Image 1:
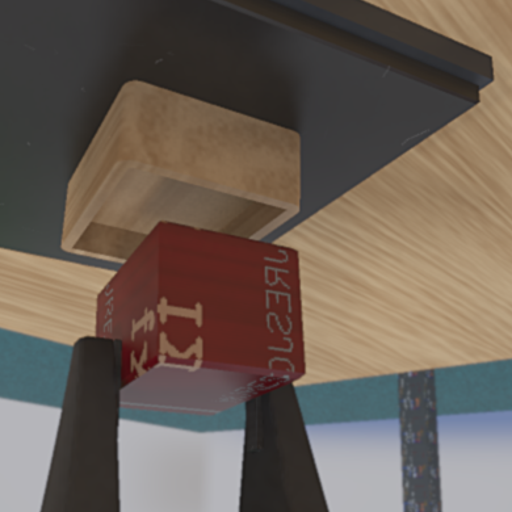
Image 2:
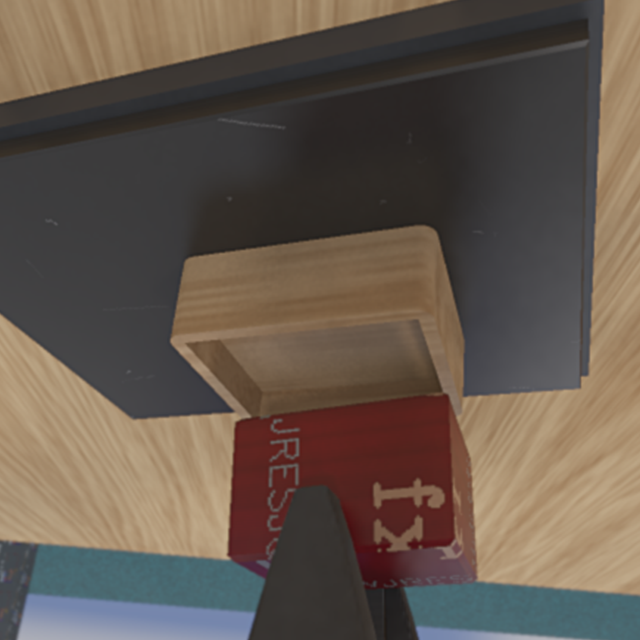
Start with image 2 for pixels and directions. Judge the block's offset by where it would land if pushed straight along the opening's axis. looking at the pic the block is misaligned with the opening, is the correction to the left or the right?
to the left
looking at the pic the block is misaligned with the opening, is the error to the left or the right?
to the right
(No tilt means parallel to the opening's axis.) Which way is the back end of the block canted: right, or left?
It's canted right.
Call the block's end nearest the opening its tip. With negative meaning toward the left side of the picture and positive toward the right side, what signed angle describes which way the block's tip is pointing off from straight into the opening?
-4.1°
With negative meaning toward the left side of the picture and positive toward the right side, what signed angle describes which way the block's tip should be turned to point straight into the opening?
+4.1°
